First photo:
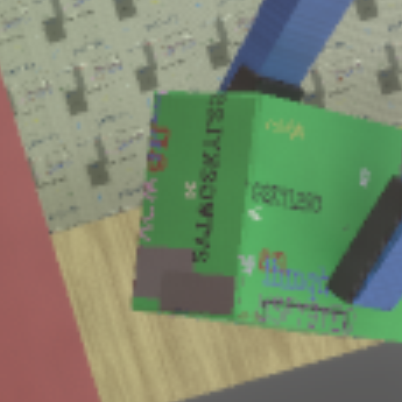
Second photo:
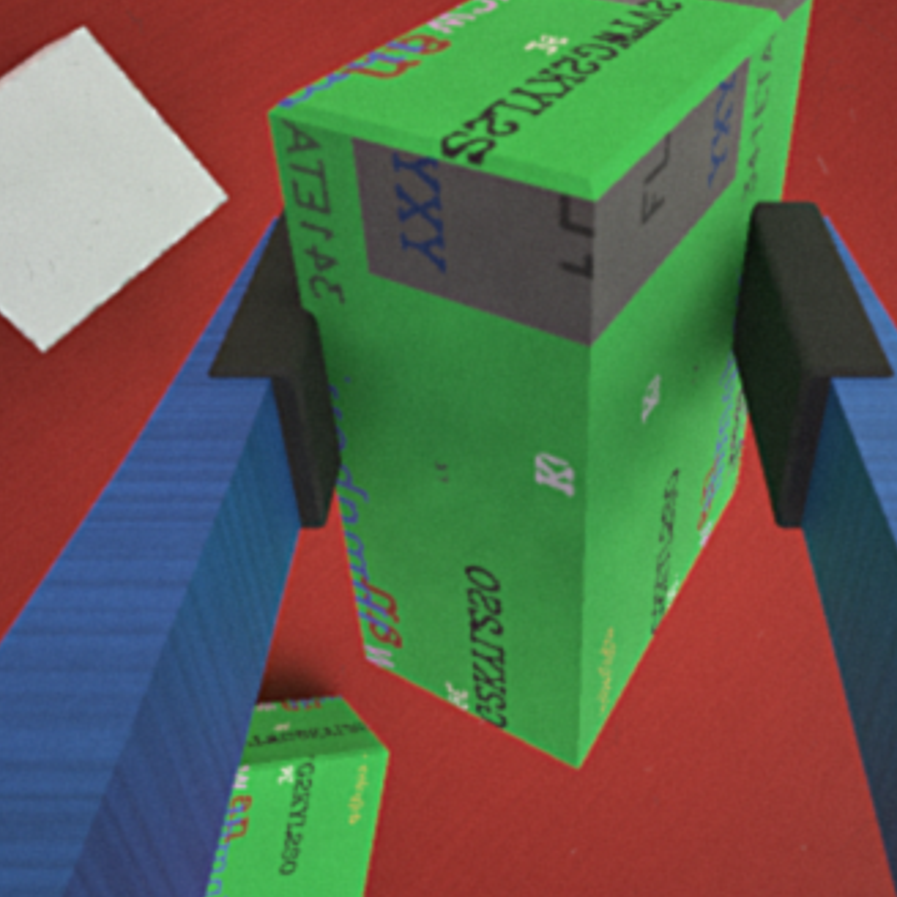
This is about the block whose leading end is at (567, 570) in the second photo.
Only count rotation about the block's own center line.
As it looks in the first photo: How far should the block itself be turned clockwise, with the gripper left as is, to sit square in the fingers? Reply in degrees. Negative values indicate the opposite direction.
29.0
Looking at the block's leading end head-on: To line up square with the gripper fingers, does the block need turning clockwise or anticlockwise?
Clockwise
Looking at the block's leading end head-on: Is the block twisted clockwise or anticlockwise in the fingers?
Anticlockwise
